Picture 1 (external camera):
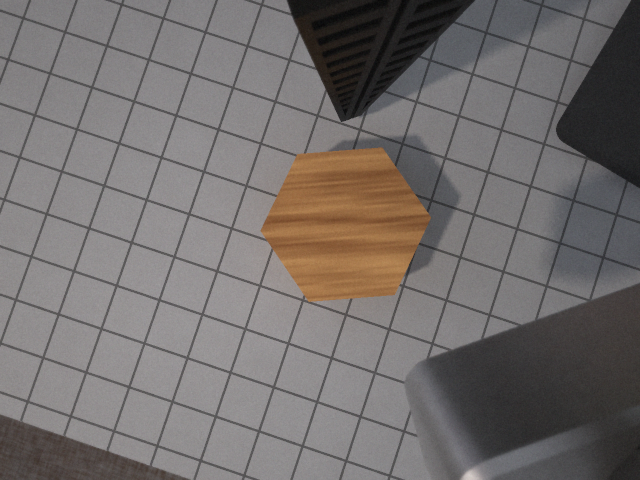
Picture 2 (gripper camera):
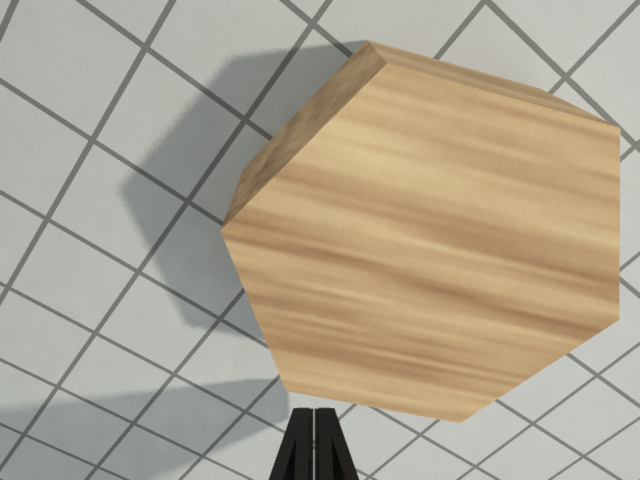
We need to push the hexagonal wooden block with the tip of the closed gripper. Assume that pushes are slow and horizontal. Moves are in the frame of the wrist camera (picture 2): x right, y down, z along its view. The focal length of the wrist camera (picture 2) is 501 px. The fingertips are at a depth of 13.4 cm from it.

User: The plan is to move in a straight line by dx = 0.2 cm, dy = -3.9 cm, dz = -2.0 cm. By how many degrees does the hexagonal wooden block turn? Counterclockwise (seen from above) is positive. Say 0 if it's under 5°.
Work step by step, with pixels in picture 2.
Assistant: The push goes from (313, 429) to (319, 291).
In picture 2, it goes mostly up.
The center of mass is at (414, 237).
The push's line passes left of the center of mass.
Pushing up, left of the center of mass, turns it clockwise.
Answer: -15

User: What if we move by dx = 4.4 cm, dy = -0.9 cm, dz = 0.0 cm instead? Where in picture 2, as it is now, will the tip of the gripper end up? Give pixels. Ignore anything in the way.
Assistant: (477, 396)
